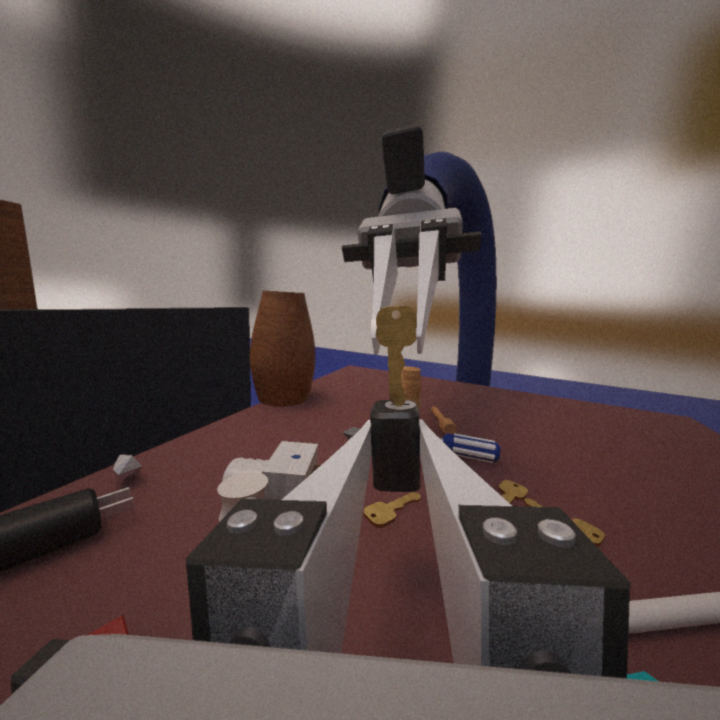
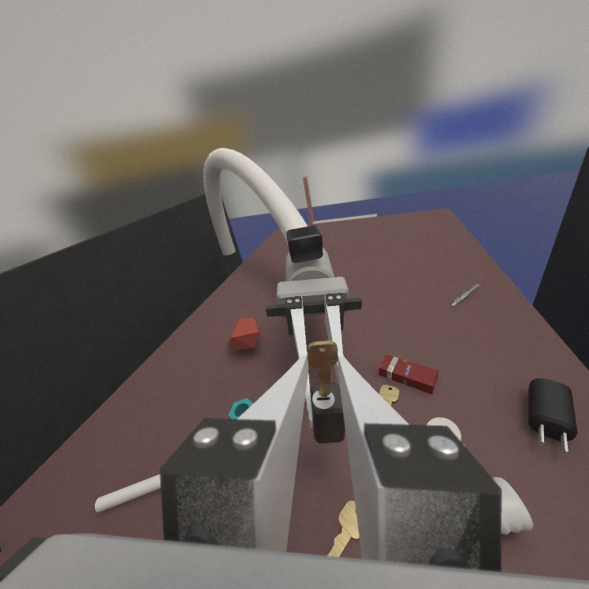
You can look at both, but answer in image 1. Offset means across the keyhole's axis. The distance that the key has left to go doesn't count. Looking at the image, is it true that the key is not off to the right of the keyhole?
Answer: Yes
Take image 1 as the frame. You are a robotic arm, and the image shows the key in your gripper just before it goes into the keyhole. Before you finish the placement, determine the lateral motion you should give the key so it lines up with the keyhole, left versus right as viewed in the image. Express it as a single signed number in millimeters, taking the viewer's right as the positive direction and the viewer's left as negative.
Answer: +0.7 mm
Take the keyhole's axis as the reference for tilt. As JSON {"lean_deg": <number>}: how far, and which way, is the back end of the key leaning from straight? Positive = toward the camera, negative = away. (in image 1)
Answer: {"lean_deg": 2}
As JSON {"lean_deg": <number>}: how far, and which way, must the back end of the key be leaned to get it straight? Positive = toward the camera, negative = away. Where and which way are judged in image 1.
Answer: {"lean_deg": -2}
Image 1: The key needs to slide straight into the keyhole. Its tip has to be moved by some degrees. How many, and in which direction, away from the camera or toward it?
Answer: 2 degrees, toward the camera.
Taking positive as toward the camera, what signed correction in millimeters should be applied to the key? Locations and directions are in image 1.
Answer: -2.3 mm
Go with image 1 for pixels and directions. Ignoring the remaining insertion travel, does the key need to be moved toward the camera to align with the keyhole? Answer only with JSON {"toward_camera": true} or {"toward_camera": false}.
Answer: {"toward_camera": false}
